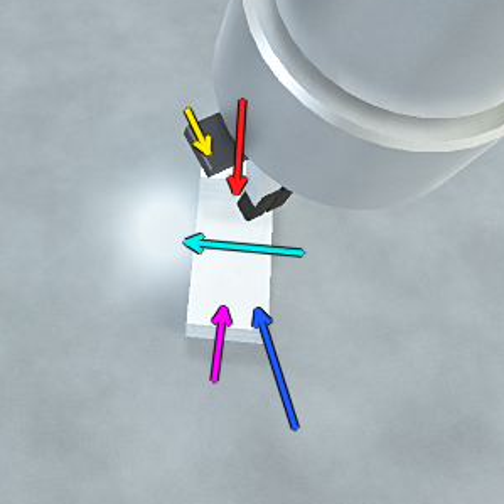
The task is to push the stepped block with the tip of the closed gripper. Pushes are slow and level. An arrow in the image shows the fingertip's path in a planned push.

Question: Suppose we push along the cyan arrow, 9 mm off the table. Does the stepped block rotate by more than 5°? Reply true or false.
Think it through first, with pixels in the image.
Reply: The push goes from (301, 252) to (187, 242).
In the image, it goes mostly left.
The center of mass is at (233, 227).
The push's line passes below the center of mass.
Pushing left, below the center of mass, turns it clockwise.
Answer: true
